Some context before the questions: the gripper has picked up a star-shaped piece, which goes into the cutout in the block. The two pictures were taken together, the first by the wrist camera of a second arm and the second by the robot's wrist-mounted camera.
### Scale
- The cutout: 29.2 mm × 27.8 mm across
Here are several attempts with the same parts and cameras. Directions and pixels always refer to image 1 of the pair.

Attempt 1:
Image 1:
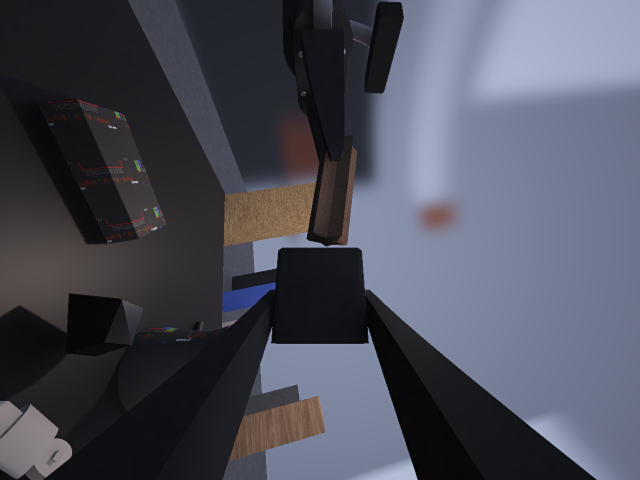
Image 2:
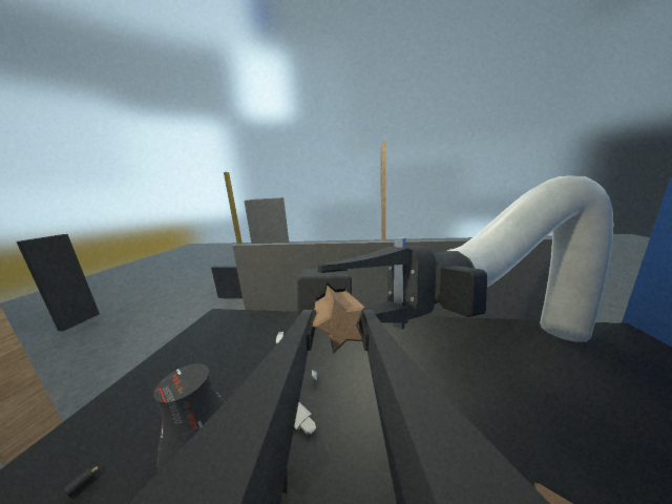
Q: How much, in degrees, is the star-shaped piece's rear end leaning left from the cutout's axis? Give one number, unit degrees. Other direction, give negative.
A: -8

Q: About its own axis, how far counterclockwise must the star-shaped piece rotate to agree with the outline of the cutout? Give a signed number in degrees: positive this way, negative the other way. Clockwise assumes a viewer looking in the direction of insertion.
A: 0

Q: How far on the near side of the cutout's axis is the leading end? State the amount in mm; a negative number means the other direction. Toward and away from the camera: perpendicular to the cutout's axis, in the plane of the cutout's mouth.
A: 0
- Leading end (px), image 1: (326, 241)
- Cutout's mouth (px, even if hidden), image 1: (326, 255)

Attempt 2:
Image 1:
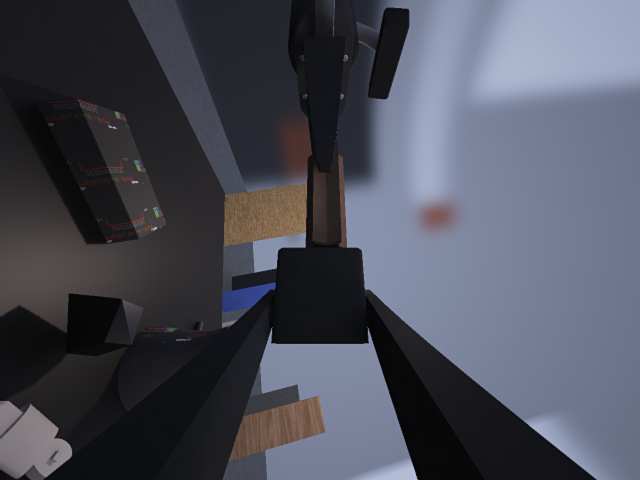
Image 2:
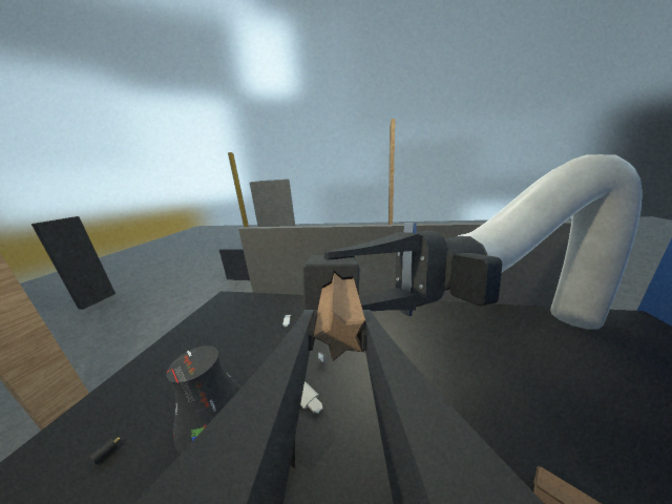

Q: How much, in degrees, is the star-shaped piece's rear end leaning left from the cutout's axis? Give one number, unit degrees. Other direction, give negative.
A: 0

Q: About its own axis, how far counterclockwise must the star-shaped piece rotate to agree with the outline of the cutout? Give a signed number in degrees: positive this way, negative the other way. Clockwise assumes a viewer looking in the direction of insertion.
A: 0

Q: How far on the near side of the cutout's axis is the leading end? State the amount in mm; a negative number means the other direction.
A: 0
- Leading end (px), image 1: (326, 248)
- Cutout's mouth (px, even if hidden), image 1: (326, 255)
